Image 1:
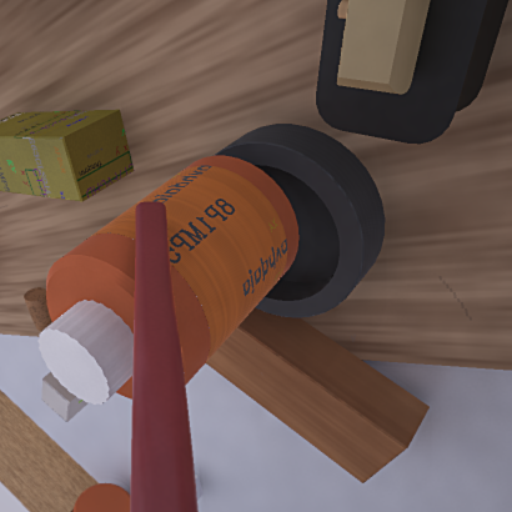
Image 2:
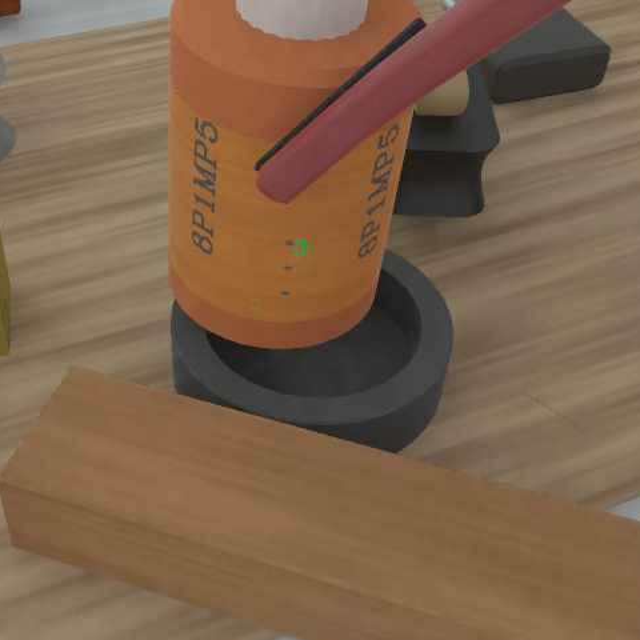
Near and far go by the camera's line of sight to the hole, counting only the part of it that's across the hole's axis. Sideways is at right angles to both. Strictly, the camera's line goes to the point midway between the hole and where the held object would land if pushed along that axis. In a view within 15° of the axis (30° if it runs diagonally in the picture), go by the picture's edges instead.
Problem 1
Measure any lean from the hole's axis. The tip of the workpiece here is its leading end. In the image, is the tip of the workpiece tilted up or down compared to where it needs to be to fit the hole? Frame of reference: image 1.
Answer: up
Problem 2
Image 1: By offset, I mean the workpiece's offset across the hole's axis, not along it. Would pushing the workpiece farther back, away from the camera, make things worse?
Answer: Yes
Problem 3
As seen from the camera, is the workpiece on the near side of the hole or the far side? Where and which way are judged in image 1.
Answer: far
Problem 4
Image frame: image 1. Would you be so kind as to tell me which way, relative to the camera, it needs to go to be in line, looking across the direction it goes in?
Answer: Toward the camera
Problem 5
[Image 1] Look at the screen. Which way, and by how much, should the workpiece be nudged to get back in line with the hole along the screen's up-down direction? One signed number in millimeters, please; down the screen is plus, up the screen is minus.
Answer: +10.1 mm
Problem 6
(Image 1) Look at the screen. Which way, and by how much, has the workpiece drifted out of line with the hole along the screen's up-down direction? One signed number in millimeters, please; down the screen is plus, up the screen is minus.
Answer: -10.1 mm
